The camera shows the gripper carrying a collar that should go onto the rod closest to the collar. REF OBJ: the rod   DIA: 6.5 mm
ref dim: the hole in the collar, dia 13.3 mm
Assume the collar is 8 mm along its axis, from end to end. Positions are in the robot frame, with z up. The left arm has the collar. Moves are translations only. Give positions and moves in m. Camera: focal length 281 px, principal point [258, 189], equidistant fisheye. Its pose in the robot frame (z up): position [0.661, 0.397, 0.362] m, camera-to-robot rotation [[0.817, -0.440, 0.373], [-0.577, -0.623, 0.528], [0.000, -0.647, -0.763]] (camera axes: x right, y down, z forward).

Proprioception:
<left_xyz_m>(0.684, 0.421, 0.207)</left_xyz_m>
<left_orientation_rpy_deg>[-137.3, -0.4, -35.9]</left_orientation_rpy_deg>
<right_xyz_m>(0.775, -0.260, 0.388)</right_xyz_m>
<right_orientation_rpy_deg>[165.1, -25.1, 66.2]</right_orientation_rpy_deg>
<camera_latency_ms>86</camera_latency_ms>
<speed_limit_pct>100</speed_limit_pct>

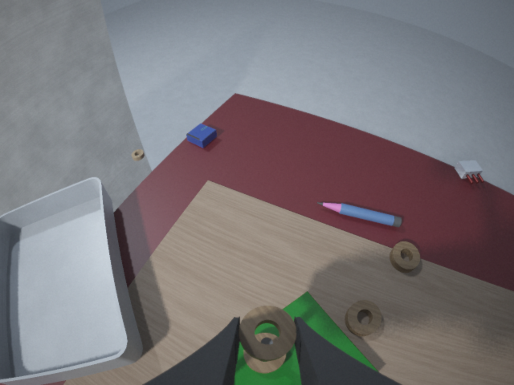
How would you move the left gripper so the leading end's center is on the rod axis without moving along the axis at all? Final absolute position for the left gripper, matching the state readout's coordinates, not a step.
(0.682, 0.418, 0.207)
